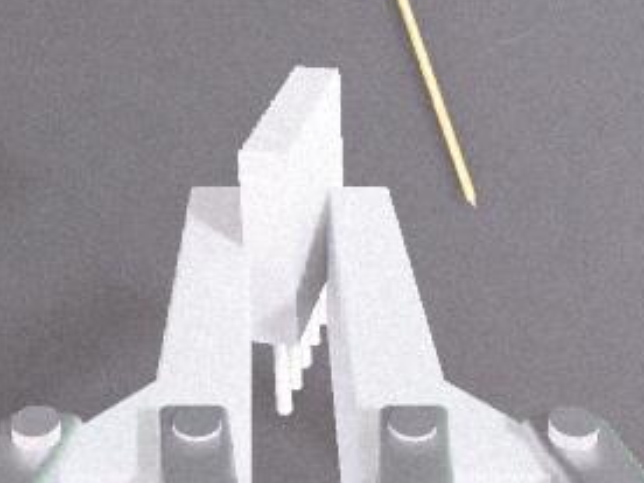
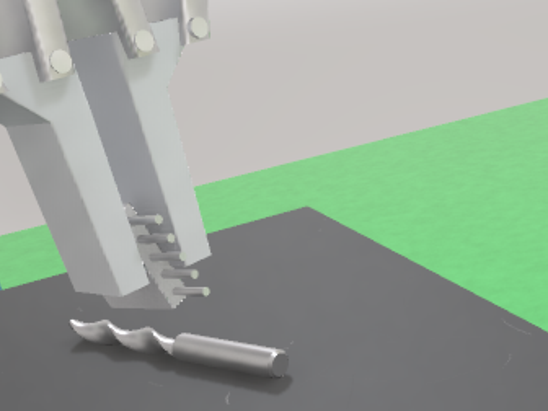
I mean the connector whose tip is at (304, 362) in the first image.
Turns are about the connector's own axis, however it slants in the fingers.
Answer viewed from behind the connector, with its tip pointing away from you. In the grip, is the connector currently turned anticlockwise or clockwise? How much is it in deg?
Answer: 16° clockwise
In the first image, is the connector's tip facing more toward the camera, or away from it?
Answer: Away
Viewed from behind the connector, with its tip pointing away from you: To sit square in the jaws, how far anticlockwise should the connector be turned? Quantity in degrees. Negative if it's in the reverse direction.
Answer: 16
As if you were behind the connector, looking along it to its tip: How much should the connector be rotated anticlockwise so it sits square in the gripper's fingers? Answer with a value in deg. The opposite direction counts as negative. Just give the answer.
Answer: 16
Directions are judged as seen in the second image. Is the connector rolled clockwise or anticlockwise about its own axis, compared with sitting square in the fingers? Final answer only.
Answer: Anticlockwise
